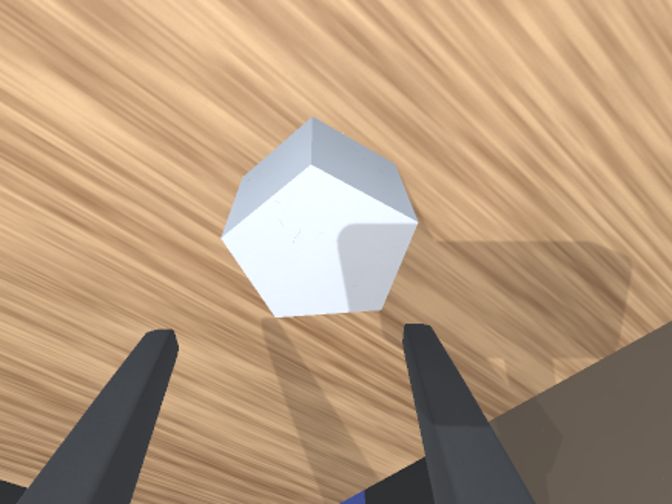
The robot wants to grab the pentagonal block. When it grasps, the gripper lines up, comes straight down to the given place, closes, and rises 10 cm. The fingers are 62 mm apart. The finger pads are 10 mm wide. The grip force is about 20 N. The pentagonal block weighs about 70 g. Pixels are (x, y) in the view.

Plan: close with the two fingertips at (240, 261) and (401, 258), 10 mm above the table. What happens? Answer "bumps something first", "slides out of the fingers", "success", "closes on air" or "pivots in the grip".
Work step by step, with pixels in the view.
Way in: clear.
The fingers overlap it by 29 mm from their tips.
Width at the pads: 37 mm
Once gripped, the pads press on it about 20° from head-on.
Weight: about 70 g
Center of mass: (320, 220), 23 mm horizontally from the middle of where it's gripped
The pads can hold that.
Answer: success
